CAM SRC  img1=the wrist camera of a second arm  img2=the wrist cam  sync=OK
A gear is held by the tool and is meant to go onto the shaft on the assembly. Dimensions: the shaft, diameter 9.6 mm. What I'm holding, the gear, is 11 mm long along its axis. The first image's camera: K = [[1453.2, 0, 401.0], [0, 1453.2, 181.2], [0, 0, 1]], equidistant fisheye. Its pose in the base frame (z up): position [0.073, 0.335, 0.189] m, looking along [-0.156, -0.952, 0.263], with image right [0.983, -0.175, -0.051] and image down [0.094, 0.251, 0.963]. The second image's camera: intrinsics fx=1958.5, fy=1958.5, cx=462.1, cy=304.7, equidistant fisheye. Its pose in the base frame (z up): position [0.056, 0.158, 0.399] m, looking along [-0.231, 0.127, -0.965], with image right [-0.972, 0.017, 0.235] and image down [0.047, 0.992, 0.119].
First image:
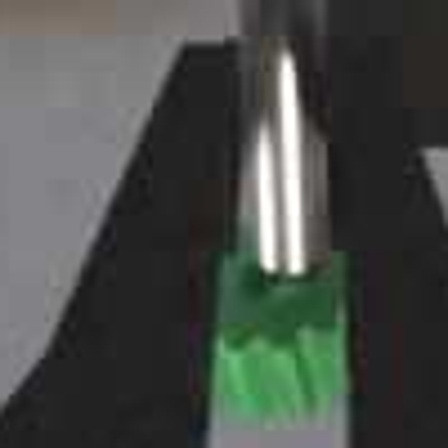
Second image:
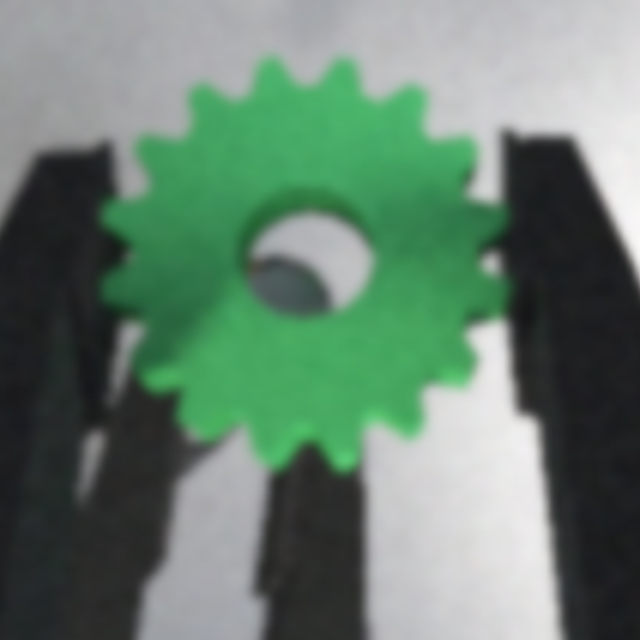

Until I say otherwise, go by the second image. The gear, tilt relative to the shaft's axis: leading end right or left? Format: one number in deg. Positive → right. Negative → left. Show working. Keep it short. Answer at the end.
Leading end at x=310, y=277
10 mm back along its center line: x=304, y=253
If it were straight, that would be at x=331, y=253
The difference has a component of 26.0 px left
At about 13.25 px/mm, that's 26.0 / 13.25 = 2.0 mm
Its back end leans asin(2.0 / 10) = 12° that way, so its leading end points right
So: +12
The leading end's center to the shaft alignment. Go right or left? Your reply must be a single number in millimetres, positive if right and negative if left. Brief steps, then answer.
Leading end at x=310, y=277, shaft at x=279, y=308
Gap along the axis ≈ 3.7 mm
Pushed straight on, it lands at x=303, y=285
Its miss has a component of 23.7 px right
Scale that way ≈ 12.18 px/mm
Offset = 23.7 / 12.18 = 1.9 mm
So: -1.9
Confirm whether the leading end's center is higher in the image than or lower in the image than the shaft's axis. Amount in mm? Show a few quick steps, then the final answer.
Leading end at x=310, y=277, shaft at x=279, y=308
Gap along the axis ≈ 3.7 mm
Pushed straight on, it lands at x=303, y=285
Its miss has a component of 24.3 px toward the top of the picture
Scale that way ≈ 12.13 px/mm
Offset = 24.3 / 12.13 = 2.0 mm
So: higher, 2.0 mm
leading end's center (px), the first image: x=279, y=274
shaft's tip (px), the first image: x=291, y=258
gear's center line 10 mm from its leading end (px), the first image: x=298, y=340
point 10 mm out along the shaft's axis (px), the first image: x=294, y=326
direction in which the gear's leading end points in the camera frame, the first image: [-0.19, -0.85, -0.49]
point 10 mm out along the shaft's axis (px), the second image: x=297, y=287
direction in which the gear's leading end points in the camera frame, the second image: [-0.03, 0.16, 0.99]
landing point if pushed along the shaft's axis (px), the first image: x=278, y=248
